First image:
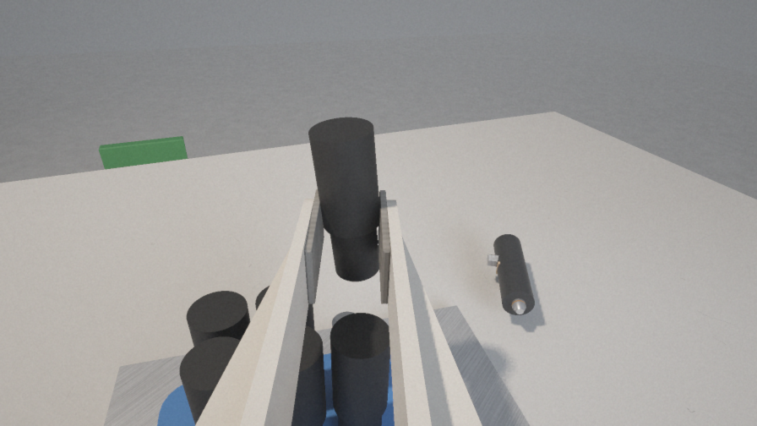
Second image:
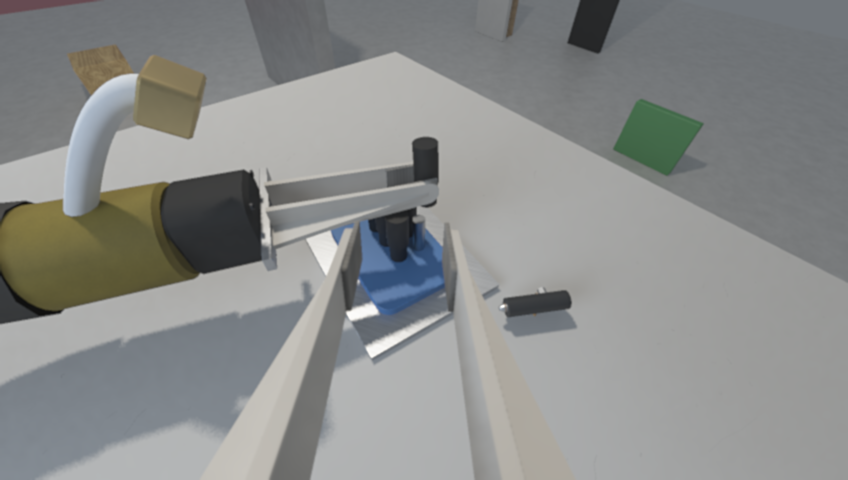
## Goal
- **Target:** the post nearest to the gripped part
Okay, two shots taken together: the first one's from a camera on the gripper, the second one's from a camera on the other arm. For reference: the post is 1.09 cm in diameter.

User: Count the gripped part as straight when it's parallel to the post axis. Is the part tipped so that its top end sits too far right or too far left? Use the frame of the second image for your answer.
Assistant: left
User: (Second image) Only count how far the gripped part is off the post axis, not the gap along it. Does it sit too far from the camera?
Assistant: No.
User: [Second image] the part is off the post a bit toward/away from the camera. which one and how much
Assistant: toward, 1.8 mm
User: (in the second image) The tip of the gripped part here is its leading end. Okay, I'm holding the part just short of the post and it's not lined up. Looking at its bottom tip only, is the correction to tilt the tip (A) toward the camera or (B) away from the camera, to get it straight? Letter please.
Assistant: B
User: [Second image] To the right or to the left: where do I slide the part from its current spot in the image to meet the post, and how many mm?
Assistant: To the left, 6.2 mm
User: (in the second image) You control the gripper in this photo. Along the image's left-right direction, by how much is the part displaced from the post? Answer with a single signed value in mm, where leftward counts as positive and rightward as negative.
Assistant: -6.2 mm
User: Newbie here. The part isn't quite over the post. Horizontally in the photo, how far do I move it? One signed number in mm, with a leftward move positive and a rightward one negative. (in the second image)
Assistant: +6.2 mm
